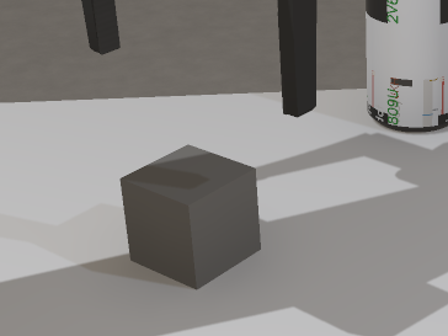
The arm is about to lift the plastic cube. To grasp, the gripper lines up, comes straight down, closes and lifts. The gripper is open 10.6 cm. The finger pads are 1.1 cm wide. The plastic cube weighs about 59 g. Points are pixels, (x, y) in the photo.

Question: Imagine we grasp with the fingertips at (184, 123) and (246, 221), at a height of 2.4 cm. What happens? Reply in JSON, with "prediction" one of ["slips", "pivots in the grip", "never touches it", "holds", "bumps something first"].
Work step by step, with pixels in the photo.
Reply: Way in: clear.
The fingers overlap it by 1.6 cm from their tips.
They meet a corner or a slope.
That's too steep for friction to hold.
Answer: {"prediction": "slips"}
